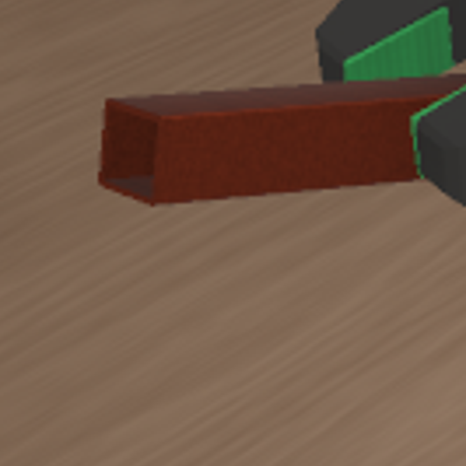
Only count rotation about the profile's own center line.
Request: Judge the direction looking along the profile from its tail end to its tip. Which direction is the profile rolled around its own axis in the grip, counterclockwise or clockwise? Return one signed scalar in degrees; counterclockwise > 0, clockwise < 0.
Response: -19
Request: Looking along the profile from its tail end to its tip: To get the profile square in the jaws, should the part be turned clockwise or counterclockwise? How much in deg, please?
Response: 19° counterclockwise
